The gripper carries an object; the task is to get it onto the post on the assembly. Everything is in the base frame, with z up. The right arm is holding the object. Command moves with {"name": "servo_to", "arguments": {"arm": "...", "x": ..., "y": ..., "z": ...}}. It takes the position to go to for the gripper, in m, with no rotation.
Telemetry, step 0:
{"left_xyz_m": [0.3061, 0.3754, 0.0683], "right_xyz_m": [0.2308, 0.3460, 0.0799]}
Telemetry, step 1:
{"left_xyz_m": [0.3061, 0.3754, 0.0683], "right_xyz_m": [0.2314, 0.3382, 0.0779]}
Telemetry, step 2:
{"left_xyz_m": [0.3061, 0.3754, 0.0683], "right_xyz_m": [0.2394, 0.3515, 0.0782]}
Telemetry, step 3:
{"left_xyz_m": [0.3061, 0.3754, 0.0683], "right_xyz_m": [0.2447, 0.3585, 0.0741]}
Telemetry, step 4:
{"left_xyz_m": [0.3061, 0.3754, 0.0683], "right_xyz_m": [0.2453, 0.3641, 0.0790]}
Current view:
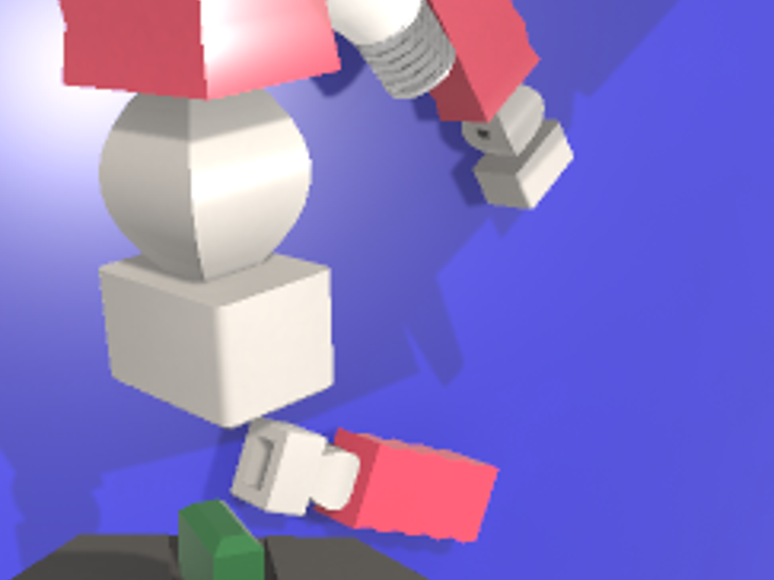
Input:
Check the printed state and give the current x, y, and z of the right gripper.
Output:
[0.2453, 0.3641, 0.0790]

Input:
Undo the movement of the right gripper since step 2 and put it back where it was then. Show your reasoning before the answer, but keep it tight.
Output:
Now at [0.2453, 0.3641, 0.0790]
Move by [-0.0059, -0.0126, -0.0008]
x: 0.2453 - 0.0059 = 0.2394
y: 0.3641 - 0.0126 = 0.3515
z: 0.0790 - 0.0008 = 0.0782
So: {"name": "servo_to", "arguments": {"arm": "right", "x": 0.2394, "y": 0.3515, "z": 0.0782}}
